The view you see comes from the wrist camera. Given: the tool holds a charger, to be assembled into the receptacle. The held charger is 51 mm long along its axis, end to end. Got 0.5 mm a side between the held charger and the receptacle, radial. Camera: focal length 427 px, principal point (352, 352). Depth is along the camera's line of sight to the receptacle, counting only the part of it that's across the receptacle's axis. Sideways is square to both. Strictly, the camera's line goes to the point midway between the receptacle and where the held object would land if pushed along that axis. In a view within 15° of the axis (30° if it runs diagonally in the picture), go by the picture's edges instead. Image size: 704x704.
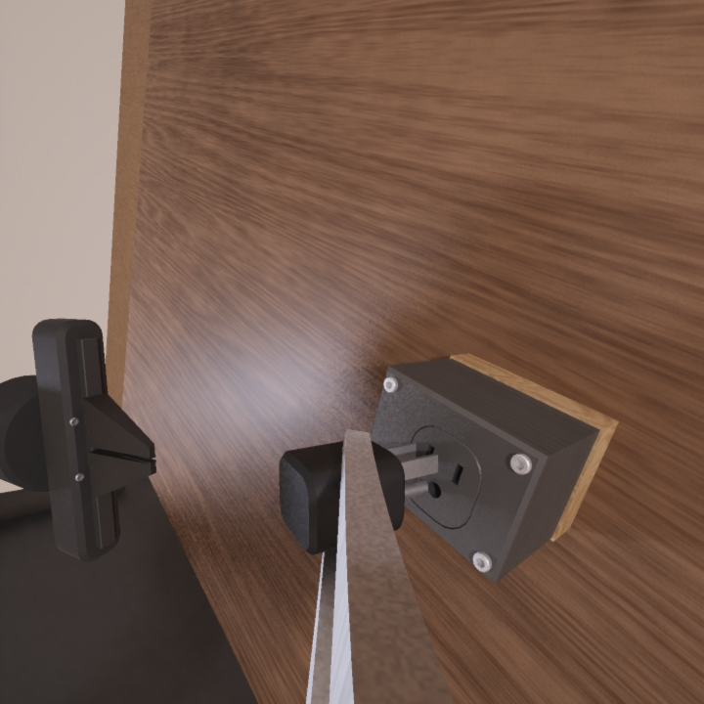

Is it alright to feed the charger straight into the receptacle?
Not yet. Tilt the charger's rear end 7 degrees down in the image and 13 degrees towards the camera, pivoting on its tip. Turn it 16 degrees clockwise, as seen from its rear end. Move the charger 3.6 mm down in the image and 3.2 mm towards the camera. Then slide it straight in.
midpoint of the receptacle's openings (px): (438, 476)
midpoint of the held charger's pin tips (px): (425, 470)
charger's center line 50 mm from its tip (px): (294, 500)
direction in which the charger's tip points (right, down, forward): [0.88, -0.06, 0.46]
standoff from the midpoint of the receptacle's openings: 1.7 mm
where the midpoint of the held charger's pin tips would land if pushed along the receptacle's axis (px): (428, 469)
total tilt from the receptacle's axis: 14 degrees
